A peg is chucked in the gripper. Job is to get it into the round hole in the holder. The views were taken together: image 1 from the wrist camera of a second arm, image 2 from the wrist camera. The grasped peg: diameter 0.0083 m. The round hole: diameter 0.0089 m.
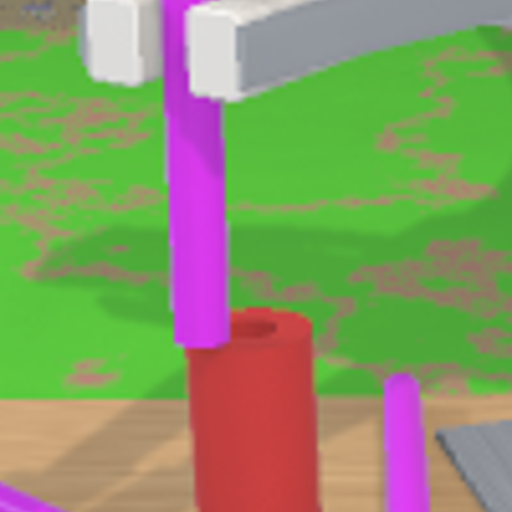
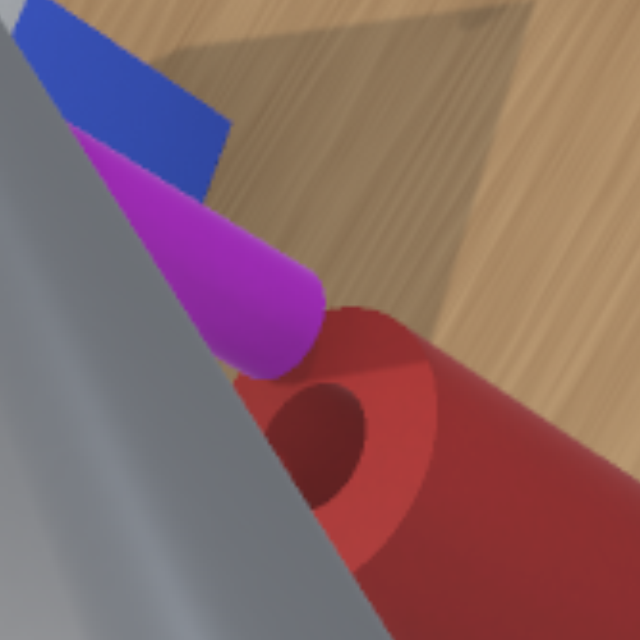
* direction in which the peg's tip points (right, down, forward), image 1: [-0.03, 0.94, 0.34]
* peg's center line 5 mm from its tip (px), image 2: (222, 289)
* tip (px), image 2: (278, 322)

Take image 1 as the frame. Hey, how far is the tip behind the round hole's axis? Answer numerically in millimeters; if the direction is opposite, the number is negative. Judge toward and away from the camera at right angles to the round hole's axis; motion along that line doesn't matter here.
-6.3
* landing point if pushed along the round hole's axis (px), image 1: (202, 345)
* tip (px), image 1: (202, 338)
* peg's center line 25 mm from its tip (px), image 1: (196, 179)

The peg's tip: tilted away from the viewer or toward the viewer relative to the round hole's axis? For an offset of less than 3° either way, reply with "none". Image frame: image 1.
none
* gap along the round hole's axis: 1.1 mm
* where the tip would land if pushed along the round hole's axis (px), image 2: (290, 330)
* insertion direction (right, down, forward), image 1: [0.00, 0.94, 0.33]
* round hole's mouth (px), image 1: (248, 328)

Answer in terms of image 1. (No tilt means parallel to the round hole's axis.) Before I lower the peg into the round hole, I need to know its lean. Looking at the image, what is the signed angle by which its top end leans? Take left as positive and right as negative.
-2°

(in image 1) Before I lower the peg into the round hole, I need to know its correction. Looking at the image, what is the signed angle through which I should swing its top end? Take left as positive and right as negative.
2°
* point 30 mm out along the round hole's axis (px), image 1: (237, 139)
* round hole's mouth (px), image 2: (310, 447)
